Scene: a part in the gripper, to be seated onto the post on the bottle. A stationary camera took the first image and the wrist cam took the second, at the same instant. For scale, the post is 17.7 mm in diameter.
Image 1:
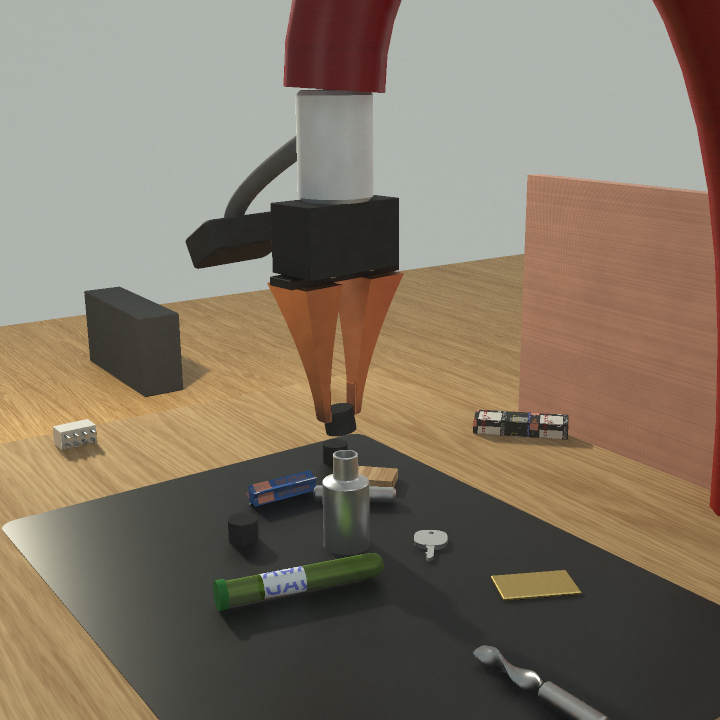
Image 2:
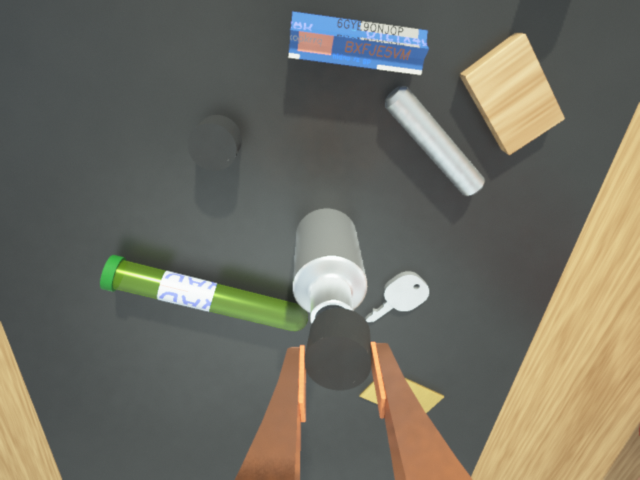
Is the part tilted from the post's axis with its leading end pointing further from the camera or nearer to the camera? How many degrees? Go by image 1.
nearer, 1°

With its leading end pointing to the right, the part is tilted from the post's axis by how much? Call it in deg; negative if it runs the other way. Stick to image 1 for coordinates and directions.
+9

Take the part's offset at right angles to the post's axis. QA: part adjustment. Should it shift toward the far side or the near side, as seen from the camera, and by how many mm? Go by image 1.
Near side, 6 mm

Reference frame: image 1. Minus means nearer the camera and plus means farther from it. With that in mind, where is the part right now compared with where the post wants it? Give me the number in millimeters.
+6 mm

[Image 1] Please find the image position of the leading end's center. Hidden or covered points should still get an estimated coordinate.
(341, 430)

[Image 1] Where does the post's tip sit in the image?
(345, 454)

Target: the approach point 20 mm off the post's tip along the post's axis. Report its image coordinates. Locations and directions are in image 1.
(345, 427)

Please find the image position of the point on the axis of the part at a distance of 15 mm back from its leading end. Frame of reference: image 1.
(337, 410)

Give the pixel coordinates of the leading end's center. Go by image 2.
(340, 332)

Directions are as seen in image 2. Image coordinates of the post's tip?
(332, 318)

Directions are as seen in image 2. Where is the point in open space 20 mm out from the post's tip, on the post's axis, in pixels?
(335, 355)

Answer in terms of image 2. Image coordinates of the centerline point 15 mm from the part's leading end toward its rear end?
(337, 360)

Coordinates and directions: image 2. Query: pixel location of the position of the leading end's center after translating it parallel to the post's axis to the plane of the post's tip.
(337, 306)

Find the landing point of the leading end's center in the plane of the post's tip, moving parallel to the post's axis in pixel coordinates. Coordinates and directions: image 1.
(341, 451)

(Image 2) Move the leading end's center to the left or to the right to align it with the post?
left

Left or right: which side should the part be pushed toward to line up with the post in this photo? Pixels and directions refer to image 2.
left

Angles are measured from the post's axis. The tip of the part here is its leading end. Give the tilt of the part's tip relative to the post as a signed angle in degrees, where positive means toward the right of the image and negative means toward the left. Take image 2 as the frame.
+6°

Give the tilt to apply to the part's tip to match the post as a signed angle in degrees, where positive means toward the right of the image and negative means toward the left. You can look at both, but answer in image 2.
-6°
